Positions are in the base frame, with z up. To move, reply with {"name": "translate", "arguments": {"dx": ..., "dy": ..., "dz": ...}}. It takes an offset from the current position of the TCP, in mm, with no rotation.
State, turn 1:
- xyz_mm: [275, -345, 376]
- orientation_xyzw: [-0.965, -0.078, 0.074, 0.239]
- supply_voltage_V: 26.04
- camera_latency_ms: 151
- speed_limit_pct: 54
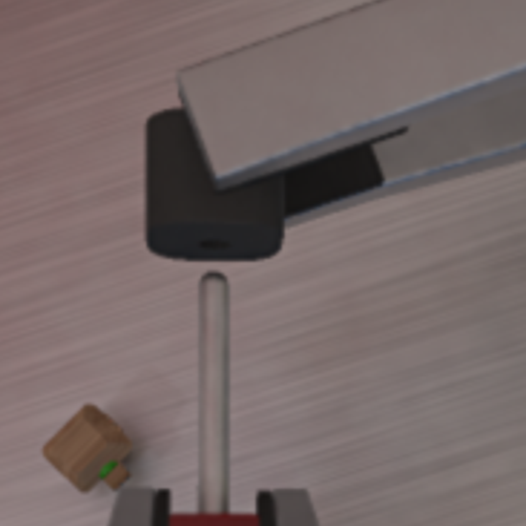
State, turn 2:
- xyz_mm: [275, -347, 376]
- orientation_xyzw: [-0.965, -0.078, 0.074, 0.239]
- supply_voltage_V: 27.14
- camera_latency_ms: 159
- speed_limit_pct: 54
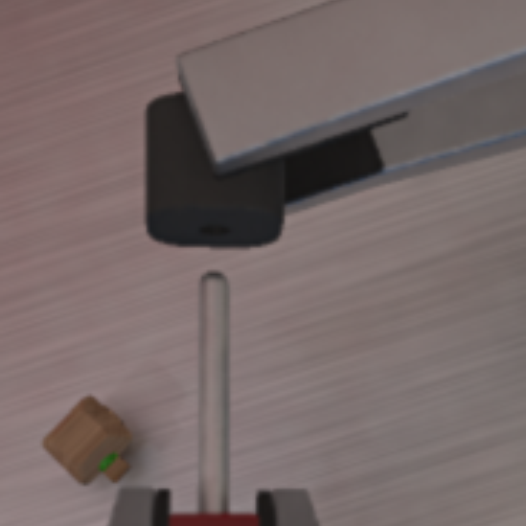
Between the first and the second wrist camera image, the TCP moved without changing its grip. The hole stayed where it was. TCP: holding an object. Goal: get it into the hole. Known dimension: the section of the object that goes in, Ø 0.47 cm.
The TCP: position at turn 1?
[275, -345, 376]
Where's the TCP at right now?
[275, -347, 376]
